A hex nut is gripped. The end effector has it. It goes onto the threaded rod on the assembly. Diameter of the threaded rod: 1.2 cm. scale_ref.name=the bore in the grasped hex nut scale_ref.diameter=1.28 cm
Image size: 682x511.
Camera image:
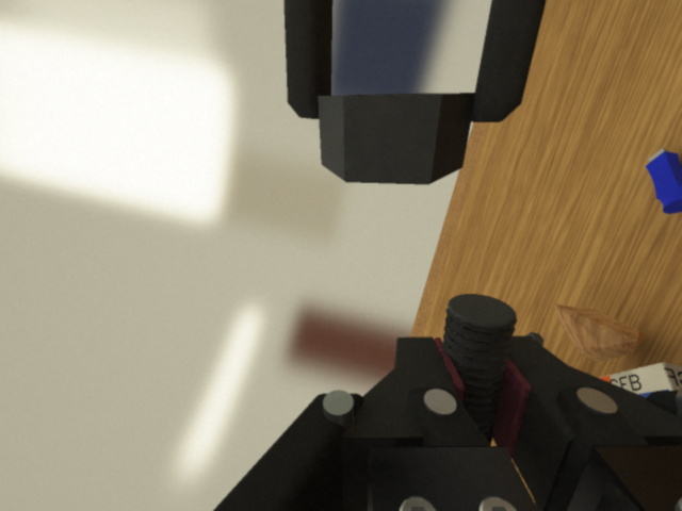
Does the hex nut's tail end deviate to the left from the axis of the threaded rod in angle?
no
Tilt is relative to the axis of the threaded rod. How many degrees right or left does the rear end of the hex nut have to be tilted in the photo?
3° left.
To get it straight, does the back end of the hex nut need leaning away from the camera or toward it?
Away from the camera
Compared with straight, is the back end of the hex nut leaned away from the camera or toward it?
Toward the camera
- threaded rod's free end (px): (480, 307)
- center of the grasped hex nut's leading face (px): (389, 167)
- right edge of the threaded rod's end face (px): (516, 311)
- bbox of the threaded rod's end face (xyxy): [448, 293, 516, 324]
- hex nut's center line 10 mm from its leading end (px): (393, 96)
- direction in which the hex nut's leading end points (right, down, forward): [0.02, 0.87, 0.49]
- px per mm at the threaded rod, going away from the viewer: 2.6
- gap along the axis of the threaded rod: 25.2 mm
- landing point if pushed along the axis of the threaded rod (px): (384, 307)
